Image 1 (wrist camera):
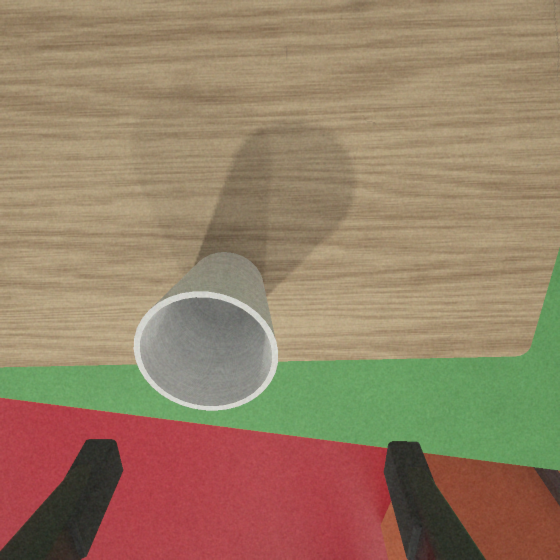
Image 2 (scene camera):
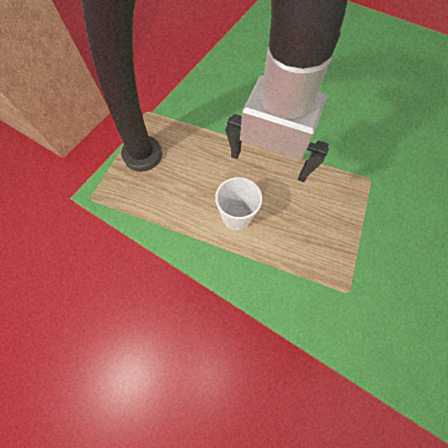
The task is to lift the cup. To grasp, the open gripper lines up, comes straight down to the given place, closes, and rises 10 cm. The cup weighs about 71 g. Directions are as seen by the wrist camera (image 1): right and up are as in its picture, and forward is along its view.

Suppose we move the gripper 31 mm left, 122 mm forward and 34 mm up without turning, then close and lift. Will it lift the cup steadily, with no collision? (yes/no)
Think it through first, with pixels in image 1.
Open fingertips: (148, 321) and (288, 322)
Their height above the table: 54 mm
Way in: clear.
The fingers overlap it by 37 mm from their tips.
Width at the pads: 80 mm
Once gripped, the pads press on it about 10° from head-on.
Weight: about 71 g
Center of mass: (218, 313), 1 mm horizontally from the middle of where it's gripped
The pads can hold that.
Answer: yes

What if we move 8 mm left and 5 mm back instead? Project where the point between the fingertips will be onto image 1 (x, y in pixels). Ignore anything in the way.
(228, 463)

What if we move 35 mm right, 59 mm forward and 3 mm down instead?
(331, 410)

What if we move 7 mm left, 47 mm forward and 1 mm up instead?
(245, 409)

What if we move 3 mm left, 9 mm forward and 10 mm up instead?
(247, 418)

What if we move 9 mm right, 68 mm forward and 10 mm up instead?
(279, 378)

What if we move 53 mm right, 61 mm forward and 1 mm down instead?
(366, 403)
